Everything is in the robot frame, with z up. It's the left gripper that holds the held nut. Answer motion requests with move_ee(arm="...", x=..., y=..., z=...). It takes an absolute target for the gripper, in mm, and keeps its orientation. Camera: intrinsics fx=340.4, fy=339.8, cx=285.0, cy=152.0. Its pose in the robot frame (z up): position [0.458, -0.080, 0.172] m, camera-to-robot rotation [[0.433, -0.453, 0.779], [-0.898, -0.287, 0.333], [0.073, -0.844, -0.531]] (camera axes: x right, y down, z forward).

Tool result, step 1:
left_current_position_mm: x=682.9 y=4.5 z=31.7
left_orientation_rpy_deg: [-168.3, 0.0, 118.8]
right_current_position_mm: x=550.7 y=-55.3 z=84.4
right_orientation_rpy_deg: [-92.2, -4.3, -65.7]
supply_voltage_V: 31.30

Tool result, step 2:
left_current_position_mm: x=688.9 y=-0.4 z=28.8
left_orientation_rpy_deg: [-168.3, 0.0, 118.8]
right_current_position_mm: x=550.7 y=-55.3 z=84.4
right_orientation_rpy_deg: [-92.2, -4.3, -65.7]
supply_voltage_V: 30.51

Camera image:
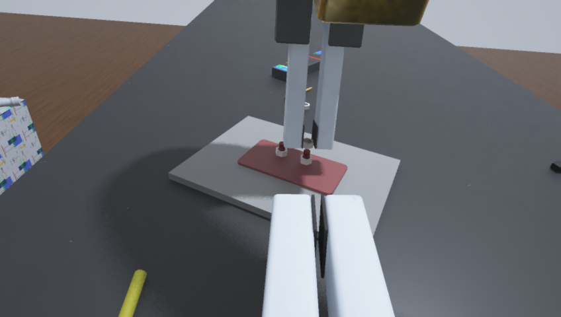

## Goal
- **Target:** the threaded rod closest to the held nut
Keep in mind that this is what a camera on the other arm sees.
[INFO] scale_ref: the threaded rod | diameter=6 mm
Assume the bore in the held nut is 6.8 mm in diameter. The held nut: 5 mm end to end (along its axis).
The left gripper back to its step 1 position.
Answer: move_ee(arm="left", x=682.9, y=4.5, z=31.7)
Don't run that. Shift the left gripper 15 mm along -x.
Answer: move_ee(arm="left", x=673.9, y=-0.4, z=28.8)
